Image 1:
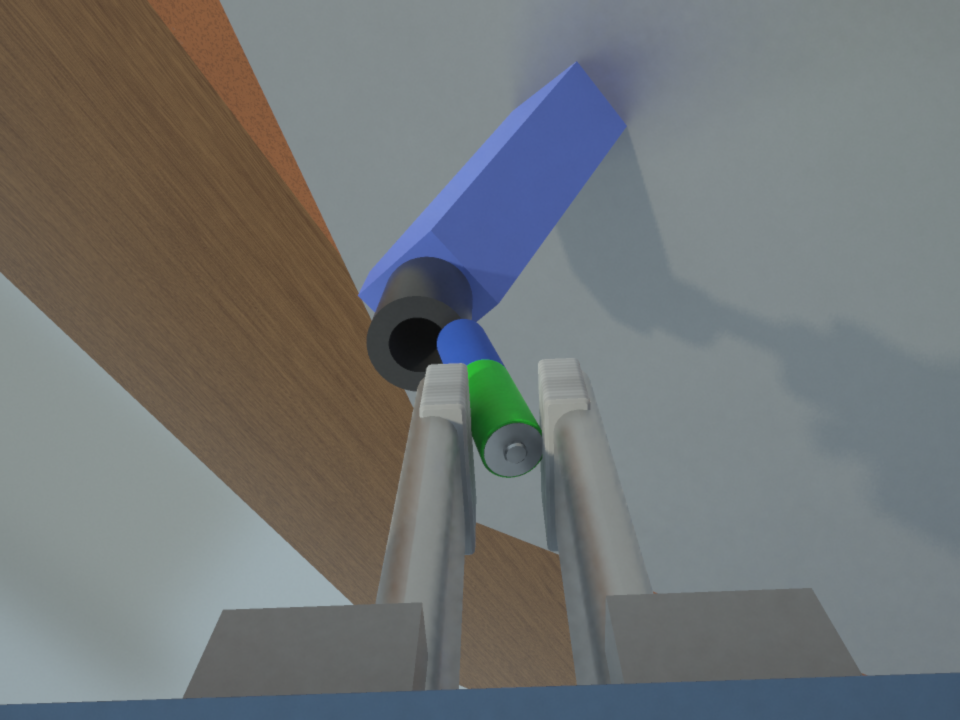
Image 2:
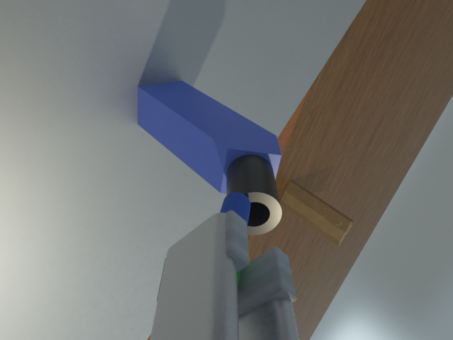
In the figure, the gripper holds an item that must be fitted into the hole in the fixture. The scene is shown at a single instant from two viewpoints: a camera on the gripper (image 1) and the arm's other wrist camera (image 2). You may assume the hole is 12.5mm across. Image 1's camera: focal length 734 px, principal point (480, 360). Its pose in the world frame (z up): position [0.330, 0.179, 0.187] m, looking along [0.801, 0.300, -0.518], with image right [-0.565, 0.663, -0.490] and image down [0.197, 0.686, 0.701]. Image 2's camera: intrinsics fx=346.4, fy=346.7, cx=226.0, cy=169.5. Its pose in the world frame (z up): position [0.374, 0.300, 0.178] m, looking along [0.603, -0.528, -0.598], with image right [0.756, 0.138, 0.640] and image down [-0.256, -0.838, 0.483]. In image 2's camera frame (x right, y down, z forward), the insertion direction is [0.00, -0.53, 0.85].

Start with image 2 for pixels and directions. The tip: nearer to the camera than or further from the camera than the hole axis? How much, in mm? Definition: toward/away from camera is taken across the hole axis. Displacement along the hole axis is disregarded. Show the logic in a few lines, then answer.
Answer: Image 2: tip at (236, 204), hole at (254, 214)
Image 1: tip at (461, 341), hole at (418, 345)
Let g be the gap along the axis, d the offset away from image 2's camera, and s the offset to the right in image 2
s ≈ -6.3 mm
In image 2 it looks -4.6 mm out along the axis: 0.64 g + 0.77 d + 0.03 s = -4.6
In image 1 it looks 8.6 mm across the axis (right is positive): -0.93 d - 0.38 s = 8.6
Solving: g = 1.1 mm, d = -6.7 mm
=> nearer, 6.7 mm
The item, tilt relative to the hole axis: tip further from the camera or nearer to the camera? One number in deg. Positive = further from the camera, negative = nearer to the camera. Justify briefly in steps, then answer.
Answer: Tip at (236, 204)
10 mm back along its center line: (233, 217)
If it were straight, that would be at (237, 221)
The difference has a component of 3.8 px nearer to the camera
At about 2.17 px/mm, that's 3.8 / 2.17 = 1.8 mm
Its tail end leans asin(1.8 / 10) = 10° that way, so its tip points further from the camera
=> 10
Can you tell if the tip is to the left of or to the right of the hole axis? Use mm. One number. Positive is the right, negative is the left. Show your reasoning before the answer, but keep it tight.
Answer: Tip at (236, 204), hole at (254, 214)
Gap along the axis ≈ 1.2 mm
Pushed straight in, it lands at (236, 202)
Its miss has a component of 16.3 px to the left
Scale that way ≈ 2.57 px/mm
Offset = 16.3 / 2.57 = 6.3 mm
=> -6.3
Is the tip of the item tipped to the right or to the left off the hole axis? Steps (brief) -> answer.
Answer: Tip at (236, 204)
10 mm back along its center line: (233, 217)
If it were straight, that would be at (237, 221)
The difference has a component of 3.4 px to the left
At about 2.81 px/mm, that's 3.4 / 2.81 = 1.2 mm
Its tail end leans asin(1.2 / 10) = 7° that way, so its tip points to the right
=> right
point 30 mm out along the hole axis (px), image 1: (403, 412)
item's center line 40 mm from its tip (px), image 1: (507, 437)
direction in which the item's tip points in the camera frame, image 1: [-0.21, -0.40, 0.89]
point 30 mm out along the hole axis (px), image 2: (260, 274)
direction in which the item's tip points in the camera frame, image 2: [0.14, -0.38, 0.91]
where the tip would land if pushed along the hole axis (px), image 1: (461, 339)
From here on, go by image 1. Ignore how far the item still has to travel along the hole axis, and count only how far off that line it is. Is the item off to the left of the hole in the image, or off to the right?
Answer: It's off to the right.
